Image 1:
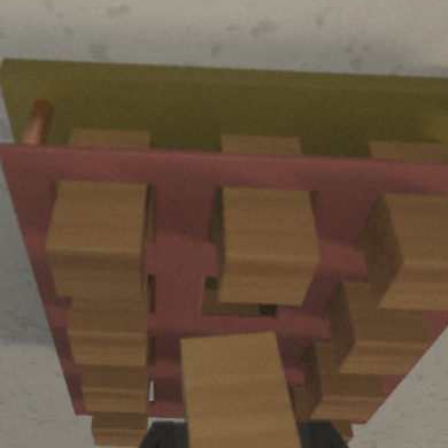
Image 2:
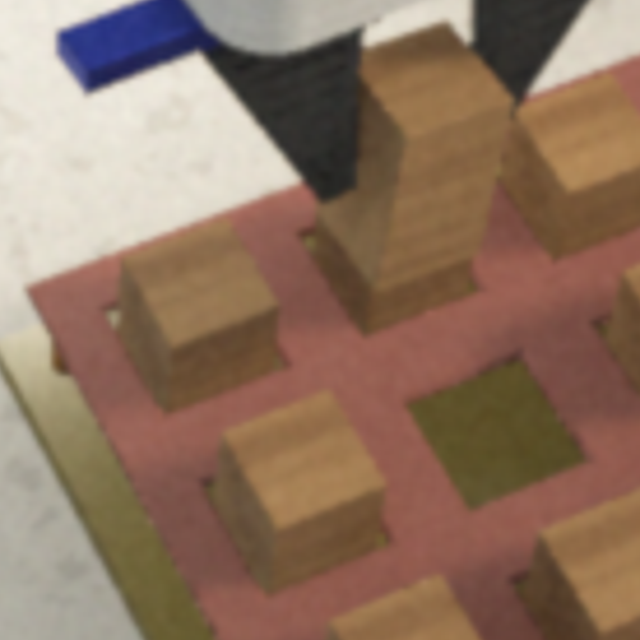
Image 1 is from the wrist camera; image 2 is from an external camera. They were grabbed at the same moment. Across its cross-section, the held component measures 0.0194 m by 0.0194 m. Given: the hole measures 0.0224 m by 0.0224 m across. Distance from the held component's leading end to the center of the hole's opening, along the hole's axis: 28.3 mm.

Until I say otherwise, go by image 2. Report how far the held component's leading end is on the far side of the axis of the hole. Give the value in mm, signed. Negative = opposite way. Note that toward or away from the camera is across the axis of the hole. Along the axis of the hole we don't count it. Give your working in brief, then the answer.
Image 2: leading end at [396, 232], hole at [496, 429]
Image 1: leading end at [225, 358], hole at [241, 300]
Let g be the gap along the axis, d the offset away from image 2's camera, and s the offset to the right in image 2
s ≈ -21.3 mm
In image 2 it looks 27.3 mm out along the axis: 0.55 g + 0.84 d + 0.03 s = 27.3
In image 1 it looks 12.0 mm out along the axis: 0.87 g - 0.35 d + 0.35 s = 12.0
Solving: g = 28.3 mm, d = 14.7 mm
Answer: 14.7
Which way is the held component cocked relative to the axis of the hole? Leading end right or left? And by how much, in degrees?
2° left
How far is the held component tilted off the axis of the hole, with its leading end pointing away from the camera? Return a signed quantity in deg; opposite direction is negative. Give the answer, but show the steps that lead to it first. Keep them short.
If it were straight, the held component would be seen about 36° from end-on
It's seen about 43° from end-on
Its tail end leans 43 - 36 = 7° away from the camera, so its leading end points towards the camera
Answer: -7
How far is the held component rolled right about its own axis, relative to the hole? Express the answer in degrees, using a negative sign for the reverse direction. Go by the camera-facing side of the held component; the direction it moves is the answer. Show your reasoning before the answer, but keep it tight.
Across its leading end, its midline runs from [344, 251] to [447, 214]
Matched to the hole, that would run from [343, 249] to [448, 216]
So it's rolled about 2° right
Answer: 2
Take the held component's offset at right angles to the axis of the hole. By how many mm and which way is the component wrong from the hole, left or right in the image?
21.3 mm left
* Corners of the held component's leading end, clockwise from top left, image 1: [180, 337], [274, 330], [265, 375], [181, 382]
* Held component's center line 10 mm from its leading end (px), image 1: [232, 403]
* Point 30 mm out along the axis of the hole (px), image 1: [248, 408]
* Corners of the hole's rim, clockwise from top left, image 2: [403, 401], [522, 353], [589, 458], [469, 509]
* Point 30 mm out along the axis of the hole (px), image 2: [516, 326]
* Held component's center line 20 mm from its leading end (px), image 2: [413, 147]
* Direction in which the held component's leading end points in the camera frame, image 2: [-0.11, 0.74, 0.67]
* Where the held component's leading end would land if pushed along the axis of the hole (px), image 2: [381, 331]
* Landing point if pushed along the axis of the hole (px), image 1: [221, 249]
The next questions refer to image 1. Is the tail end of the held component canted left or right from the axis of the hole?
Right
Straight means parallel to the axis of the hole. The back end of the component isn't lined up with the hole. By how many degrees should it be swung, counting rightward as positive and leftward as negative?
-6°
